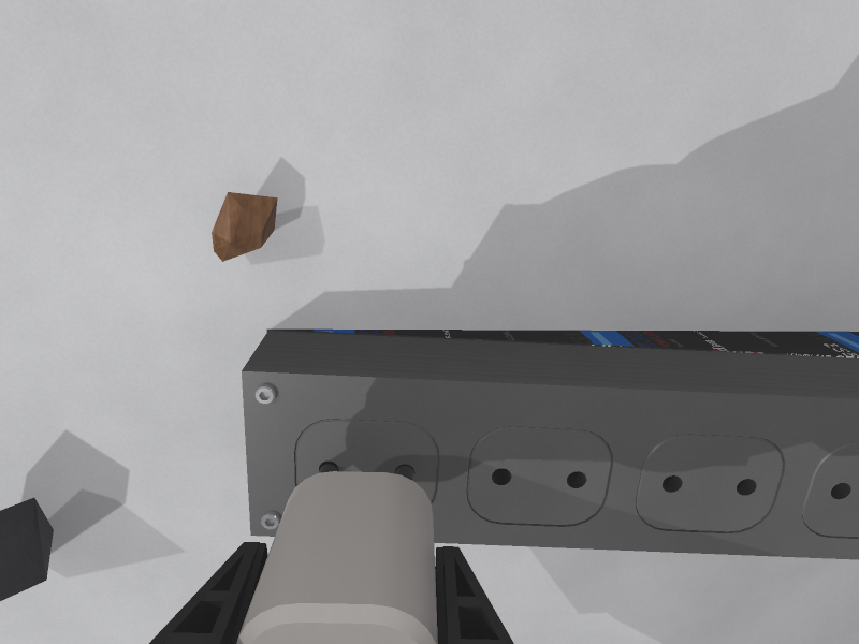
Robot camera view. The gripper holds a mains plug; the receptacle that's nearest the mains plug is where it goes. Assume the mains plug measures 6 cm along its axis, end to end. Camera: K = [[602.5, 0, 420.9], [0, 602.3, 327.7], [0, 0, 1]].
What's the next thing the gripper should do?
Swing the mains plug's rear end 3° away from the viewer, pivoting on its tip. Then guide it straight in.
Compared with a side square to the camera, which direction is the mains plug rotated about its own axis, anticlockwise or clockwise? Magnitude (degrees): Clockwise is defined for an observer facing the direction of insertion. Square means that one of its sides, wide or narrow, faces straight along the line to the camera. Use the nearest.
8° anticlockwise
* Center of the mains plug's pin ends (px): (366, 471)
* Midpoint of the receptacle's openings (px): (366, 471)
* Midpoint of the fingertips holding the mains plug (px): (352, 571)
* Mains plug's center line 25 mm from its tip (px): (357, 533)
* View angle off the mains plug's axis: 31°
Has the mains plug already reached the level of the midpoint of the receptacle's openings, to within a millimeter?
Yes
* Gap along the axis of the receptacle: 0 mm
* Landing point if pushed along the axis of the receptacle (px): (367, 471)
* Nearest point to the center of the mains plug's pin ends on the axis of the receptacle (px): (366, 471)
